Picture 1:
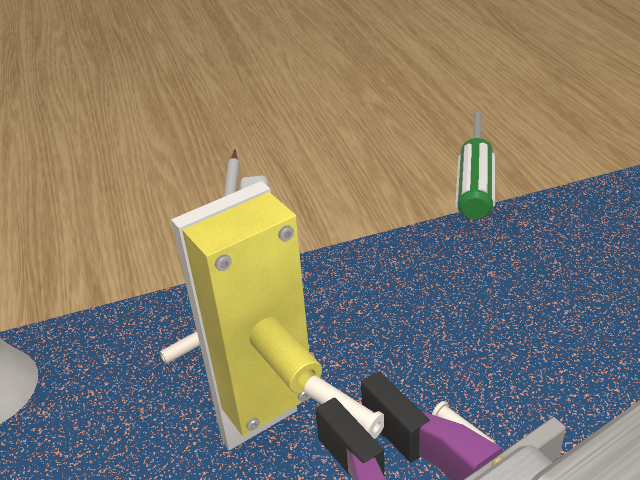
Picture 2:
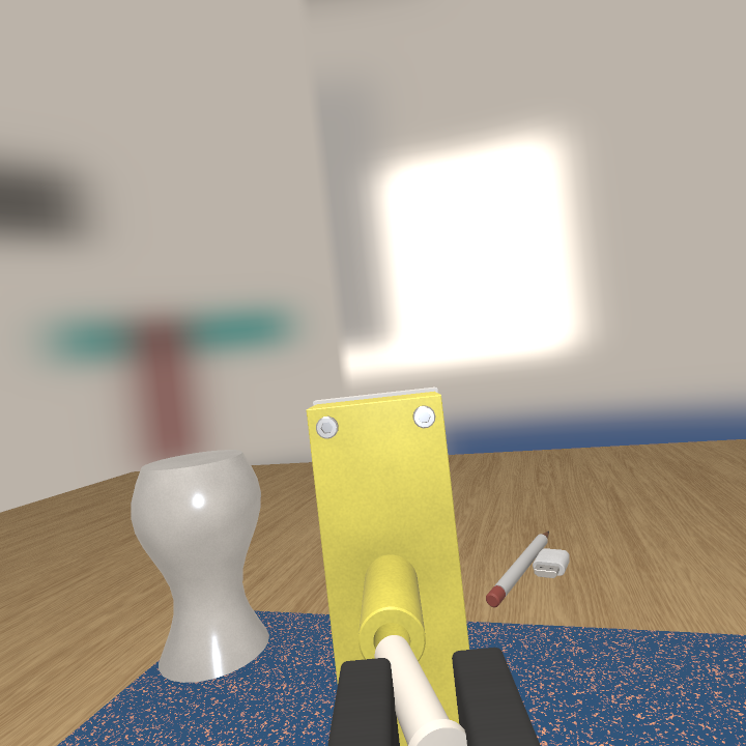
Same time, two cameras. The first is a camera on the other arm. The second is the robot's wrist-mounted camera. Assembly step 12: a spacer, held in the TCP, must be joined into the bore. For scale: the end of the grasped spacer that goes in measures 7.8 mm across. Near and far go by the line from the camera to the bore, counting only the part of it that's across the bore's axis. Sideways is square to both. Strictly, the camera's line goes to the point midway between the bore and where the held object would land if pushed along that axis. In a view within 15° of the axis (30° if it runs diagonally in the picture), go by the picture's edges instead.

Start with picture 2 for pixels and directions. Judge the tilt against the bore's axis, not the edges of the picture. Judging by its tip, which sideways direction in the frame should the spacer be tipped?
Right

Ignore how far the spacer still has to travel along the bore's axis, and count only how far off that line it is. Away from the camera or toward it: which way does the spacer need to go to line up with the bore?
toward

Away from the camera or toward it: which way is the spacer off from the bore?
away

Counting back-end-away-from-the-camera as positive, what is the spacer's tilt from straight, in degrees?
-3 degrees

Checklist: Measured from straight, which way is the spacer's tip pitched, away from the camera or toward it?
The tip is pitched 3° away from the camera.
